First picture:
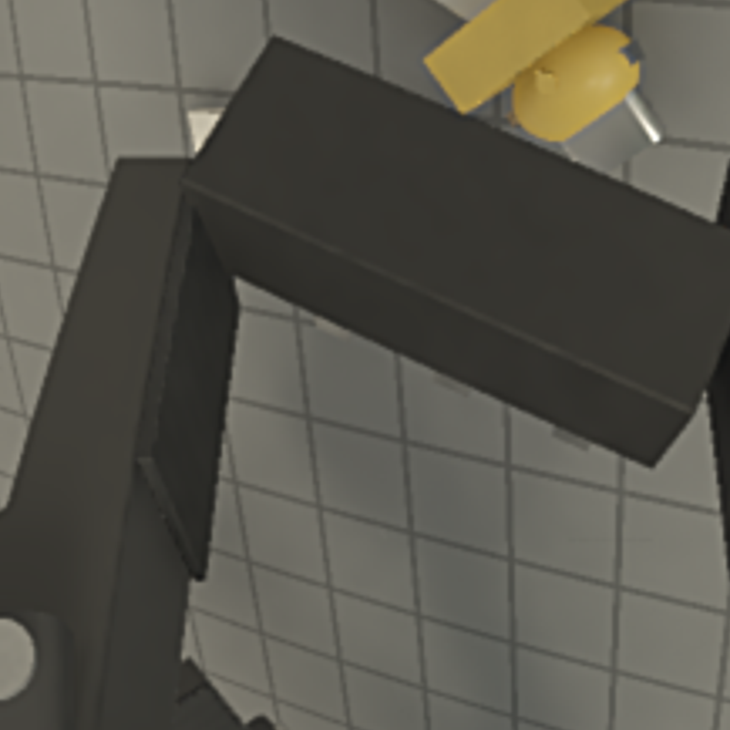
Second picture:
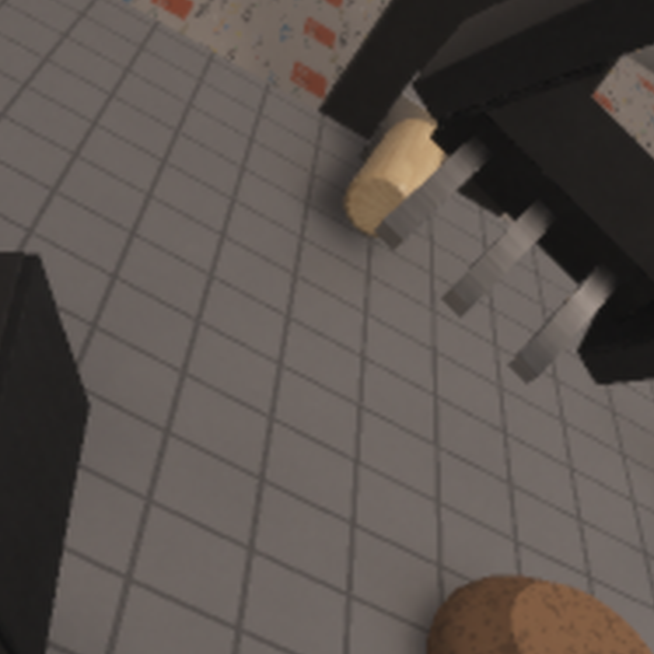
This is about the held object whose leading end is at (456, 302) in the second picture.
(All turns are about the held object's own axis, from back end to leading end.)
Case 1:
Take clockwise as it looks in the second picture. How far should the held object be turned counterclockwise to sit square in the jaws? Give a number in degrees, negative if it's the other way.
-25.3
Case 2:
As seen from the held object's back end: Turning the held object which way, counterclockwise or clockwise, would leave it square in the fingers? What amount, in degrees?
25.3° counterclockwise
